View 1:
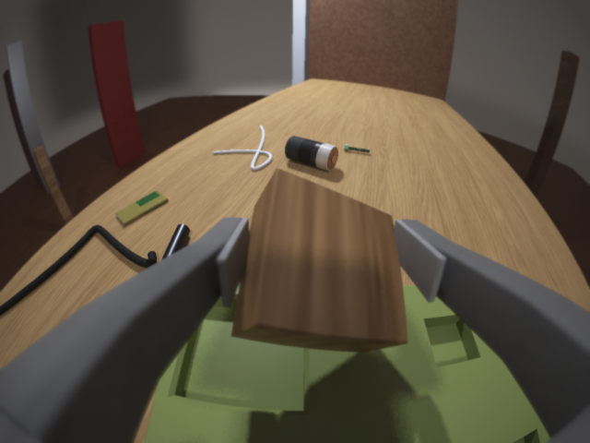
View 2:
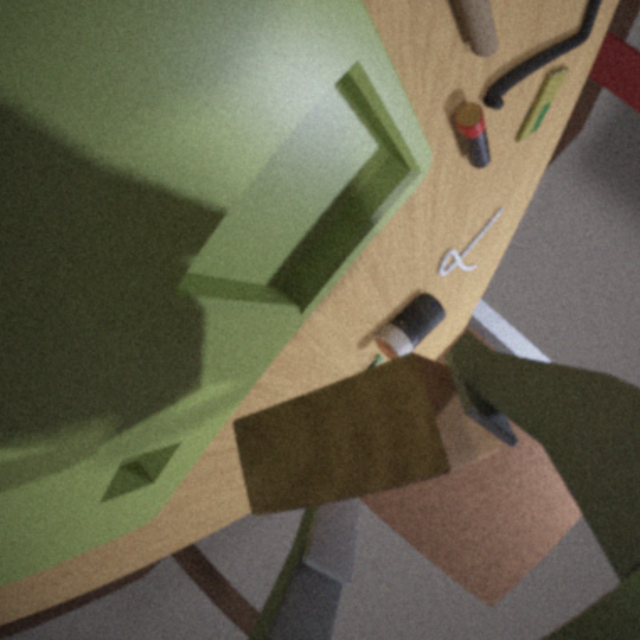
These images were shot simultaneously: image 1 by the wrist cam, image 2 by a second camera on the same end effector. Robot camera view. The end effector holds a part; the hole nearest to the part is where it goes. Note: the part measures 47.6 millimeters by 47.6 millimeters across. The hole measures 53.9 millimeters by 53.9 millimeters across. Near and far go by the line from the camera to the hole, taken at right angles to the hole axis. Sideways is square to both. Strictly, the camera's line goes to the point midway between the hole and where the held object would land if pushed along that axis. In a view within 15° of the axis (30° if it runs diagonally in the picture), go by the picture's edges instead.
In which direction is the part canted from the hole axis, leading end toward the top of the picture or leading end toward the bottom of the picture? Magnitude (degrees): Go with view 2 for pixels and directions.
29 deg up

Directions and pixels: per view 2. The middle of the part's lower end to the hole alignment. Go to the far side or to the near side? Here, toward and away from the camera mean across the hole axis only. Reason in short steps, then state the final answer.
View 2: leading end at (365, 397), hole at (318, 221)
View 1: leading end at (307, 281), hole at (242, 347)
Let g be the gap along the axis, d the offset away from view 2's camera, and s the offset downward in view 2
s ≈ 22.7 mm
In view 2 it looks 37.4 mm out along the axis: 0.88 g + 0.47 d - 0.06 s = 37.4
In view 1 it looks 29.0 mm across the axis (right is positive): 0.66 d + 0.75 s = 29.0
Solving: g = 34.4 mm, d = 18.1 mm
Answer: near side

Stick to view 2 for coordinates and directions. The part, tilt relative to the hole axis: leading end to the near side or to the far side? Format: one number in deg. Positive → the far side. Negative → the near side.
10
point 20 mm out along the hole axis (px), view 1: (234, 326)
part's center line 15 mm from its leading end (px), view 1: (330, 266)
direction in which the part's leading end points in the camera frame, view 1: [-0.44, 0.50, 0.75]
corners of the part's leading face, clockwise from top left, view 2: (235, 418), (411, 351), (472, 375), (340, 423)
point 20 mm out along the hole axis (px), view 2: (378, 276)
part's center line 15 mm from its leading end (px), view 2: (381, 454)
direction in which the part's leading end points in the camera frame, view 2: [-0.28, -0.86, 0.42]
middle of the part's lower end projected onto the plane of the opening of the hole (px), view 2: (277, 307)
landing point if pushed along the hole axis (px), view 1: (303, 326)

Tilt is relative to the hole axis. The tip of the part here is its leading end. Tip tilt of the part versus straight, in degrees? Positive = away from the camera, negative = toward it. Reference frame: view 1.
+22°

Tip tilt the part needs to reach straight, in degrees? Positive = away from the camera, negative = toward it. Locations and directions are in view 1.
-22°
